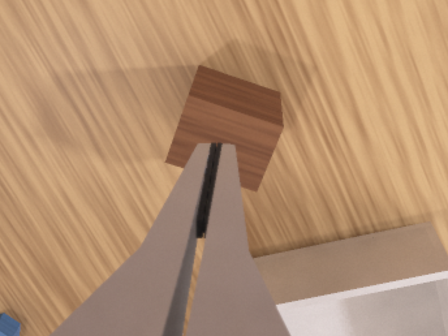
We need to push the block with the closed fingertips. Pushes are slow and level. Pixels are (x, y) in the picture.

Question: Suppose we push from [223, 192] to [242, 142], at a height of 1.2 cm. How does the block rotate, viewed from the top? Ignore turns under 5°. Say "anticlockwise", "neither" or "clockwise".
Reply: anticlockwise
